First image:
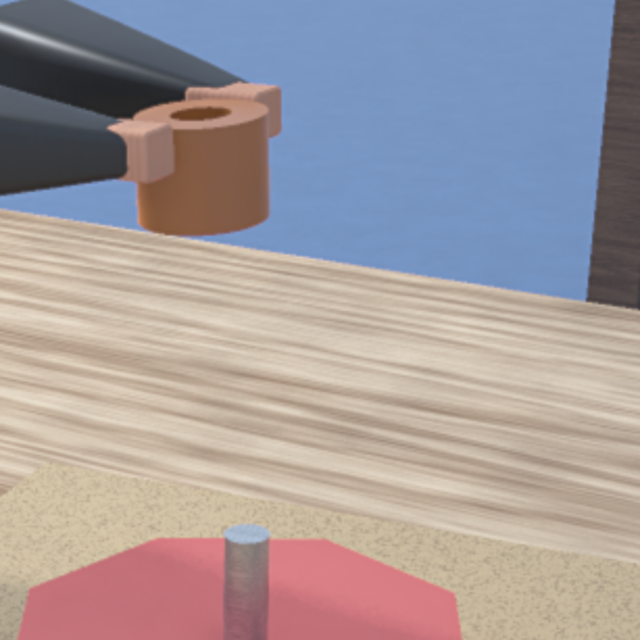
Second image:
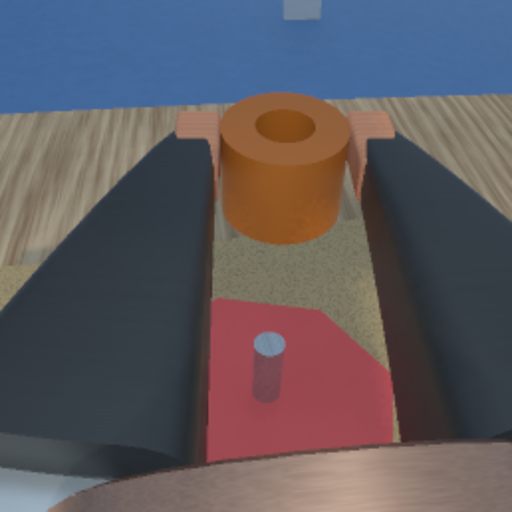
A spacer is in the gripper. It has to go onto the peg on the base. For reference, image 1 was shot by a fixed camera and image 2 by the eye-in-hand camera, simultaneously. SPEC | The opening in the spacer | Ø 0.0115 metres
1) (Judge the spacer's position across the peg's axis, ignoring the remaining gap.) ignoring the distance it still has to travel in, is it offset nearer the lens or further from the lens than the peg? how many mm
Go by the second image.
nearer the lens, 11 mm
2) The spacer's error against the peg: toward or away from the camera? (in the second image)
Toward
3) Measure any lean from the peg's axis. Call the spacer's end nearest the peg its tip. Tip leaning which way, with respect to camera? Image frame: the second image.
Away from the camera.
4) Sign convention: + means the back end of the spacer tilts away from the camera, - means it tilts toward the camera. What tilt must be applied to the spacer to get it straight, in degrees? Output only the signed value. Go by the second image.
+3
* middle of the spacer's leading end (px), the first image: [203, 218]
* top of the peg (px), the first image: [247, 533]
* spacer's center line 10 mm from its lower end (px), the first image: [202, 165]
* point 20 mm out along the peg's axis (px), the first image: [248, 440]
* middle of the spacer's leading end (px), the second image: [280, 203]
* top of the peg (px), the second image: [269, 343]
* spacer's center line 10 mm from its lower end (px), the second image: [283, 165]
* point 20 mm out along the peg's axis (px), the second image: [272, 298]
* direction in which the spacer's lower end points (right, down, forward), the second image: [0.00, 0.83, 0.56]
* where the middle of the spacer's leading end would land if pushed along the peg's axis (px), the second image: [269, 375]
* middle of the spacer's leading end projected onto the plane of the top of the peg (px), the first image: [202, 518]
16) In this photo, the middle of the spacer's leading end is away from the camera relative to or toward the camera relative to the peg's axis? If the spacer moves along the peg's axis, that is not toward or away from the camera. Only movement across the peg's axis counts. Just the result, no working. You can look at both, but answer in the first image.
away
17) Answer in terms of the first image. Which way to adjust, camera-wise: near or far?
Near.
